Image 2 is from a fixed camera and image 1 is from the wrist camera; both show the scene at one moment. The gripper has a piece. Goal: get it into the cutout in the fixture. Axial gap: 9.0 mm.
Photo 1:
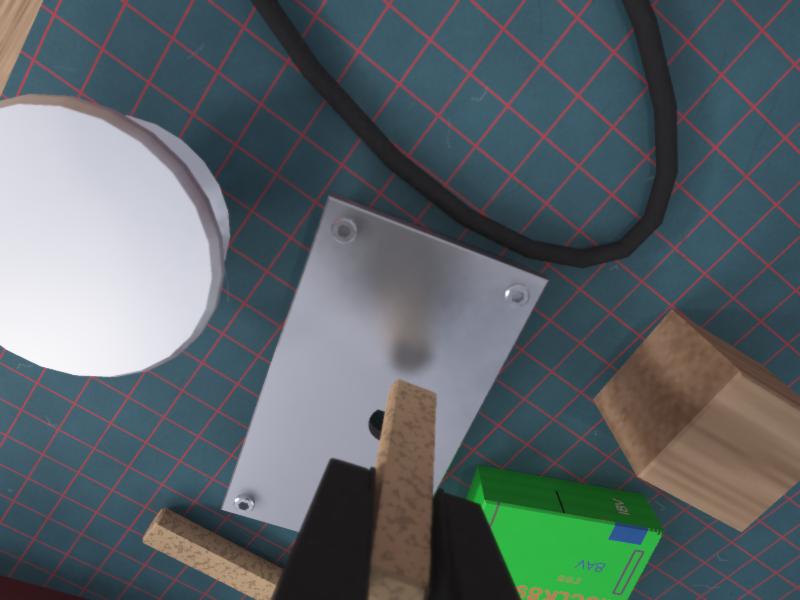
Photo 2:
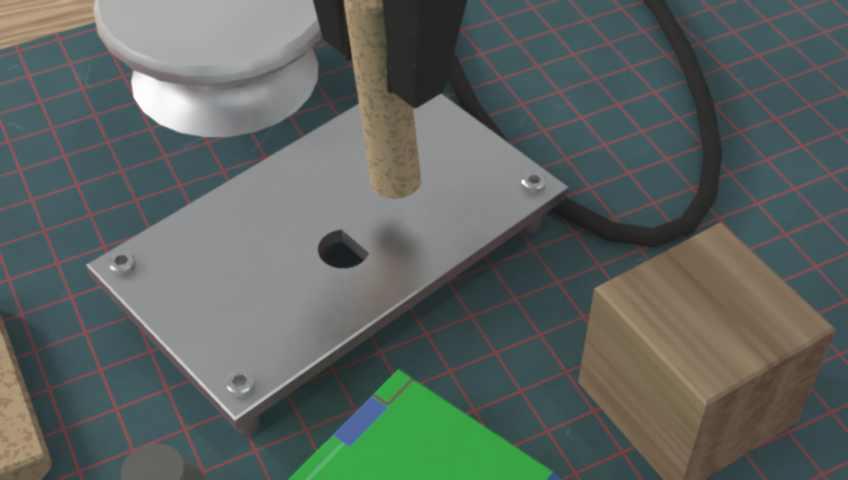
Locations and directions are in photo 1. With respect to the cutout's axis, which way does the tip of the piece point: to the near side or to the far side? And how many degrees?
near side, 1.4°
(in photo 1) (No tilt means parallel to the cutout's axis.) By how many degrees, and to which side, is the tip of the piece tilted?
4.6° to the right
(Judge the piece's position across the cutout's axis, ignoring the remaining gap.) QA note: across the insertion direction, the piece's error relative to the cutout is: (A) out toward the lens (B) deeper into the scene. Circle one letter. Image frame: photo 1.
A
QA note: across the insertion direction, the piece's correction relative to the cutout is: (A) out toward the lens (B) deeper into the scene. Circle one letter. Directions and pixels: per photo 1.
B
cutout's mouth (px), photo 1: [390, 424]
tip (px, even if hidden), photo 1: [412, 394]
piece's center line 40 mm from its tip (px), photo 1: [397, 537]
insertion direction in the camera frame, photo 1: [0.00, -0.39, 0.92]
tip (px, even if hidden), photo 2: [396, 182]
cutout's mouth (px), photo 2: [343, 248]
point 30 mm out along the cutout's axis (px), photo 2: [337, 147]
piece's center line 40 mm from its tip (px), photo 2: [377, 33]
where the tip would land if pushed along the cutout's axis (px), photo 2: [397, 211]
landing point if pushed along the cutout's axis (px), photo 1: [411, 374]
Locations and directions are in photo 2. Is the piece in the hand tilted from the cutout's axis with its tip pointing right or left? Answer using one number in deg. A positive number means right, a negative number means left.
4.7
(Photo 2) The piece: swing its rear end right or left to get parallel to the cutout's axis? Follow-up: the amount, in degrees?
right, 4.7°
